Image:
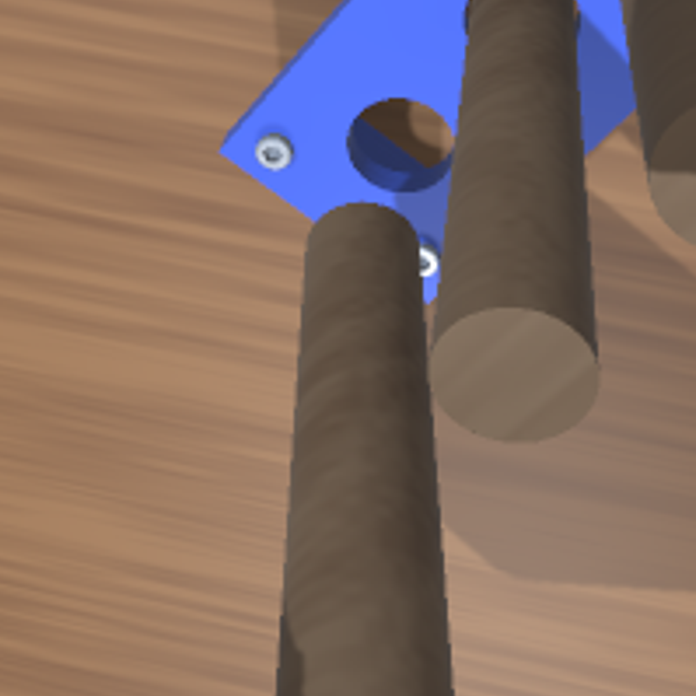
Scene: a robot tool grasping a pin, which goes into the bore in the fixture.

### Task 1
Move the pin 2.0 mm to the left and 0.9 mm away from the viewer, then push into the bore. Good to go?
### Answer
Not yet. That move goes the wrong way. Tilt the pin's rear end 7.2° to the left, pivoting on its leading end. Move the pin 2.0 mm to the right and 0.9 mm away from the viewer. Then push it straight in.
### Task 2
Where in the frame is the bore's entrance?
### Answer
[400, 146]
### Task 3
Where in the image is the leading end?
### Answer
[362, 250]
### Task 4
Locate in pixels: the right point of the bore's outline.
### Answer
[454, 157]
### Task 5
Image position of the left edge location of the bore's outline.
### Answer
[347, 135]
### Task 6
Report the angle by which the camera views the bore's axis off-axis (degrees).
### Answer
30.3°
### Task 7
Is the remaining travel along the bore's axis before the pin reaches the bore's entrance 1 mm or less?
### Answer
No
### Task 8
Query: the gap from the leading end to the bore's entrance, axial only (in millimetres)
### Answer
25.8 mm
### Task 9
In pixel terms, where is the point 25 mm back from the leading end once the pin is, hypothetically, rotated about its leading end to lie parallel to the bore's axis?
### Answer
[329, 402]
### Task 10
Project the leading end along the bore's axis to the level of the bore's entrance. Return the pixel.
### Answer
[387, 137]
